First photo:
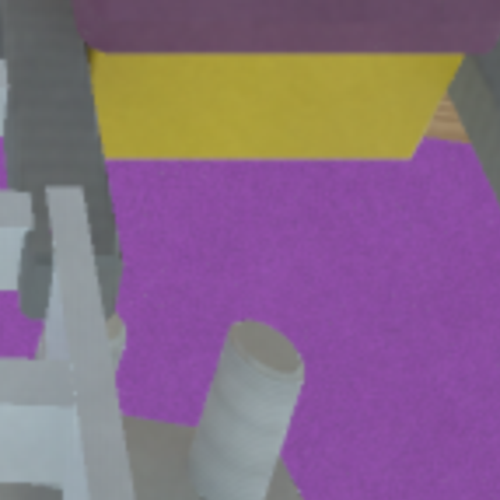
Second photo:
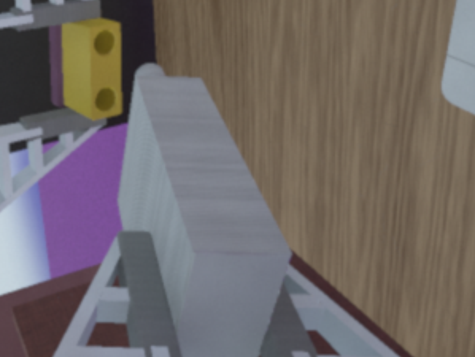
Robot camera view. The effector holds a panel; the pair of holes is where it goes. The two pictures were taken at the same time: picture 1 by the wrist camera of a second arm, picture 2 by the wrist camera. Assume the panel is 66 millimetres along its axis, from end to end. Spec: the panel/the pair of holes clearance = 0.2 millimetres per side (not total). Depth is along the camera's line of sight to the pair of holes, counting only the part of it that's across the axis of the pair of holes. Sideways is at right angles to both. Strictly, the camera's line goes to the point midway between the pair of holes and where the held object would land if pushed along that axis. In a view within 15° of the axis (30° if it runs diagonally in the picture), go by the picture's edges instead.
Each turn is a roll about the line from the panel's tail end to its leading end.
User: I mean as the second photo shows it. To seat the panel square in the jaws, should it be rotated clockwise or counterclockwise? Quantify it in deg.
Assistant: 0 degrees

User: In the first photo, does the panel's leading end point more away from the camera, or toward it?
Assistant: toward
